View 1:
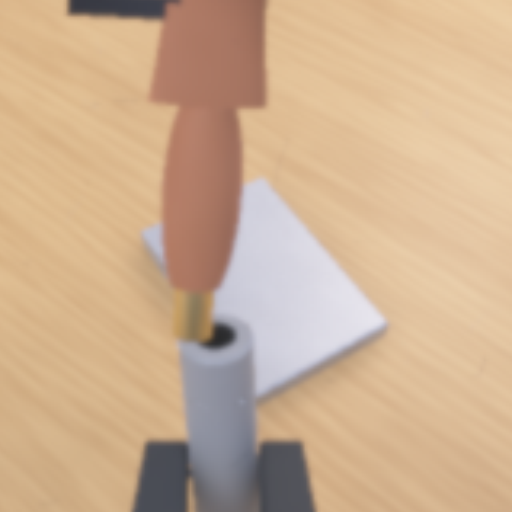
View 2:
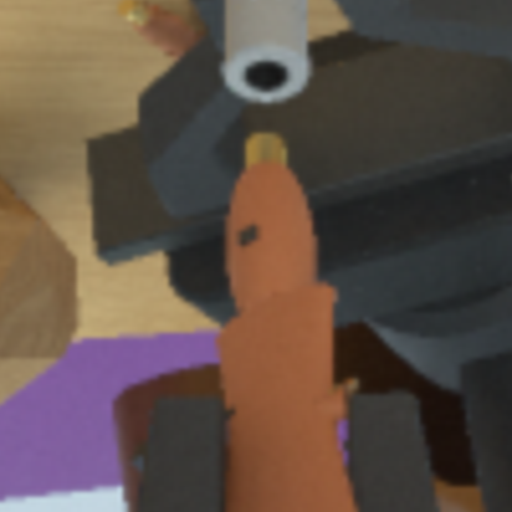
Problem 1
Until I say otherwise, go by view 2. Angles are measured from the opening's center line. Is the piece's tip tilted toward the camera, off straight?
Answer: No.
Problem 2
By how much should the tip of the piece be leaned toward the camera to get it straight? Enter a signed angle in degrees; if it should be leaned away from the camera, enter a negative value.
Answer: 15°
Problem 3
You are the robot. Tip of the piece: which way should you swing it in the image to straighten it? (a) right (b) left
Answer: a
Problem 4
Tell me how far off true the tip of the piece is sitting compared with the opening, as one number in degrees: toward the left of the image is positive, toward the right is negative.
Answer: 2°
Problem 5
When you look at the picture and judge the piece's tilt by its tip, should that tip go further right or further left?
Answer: The tip should go further right.
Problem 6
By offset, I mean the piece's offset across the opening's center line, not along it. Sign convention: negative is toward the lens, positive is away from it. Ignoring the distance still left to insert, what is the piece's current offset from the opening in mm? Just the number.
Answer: 6
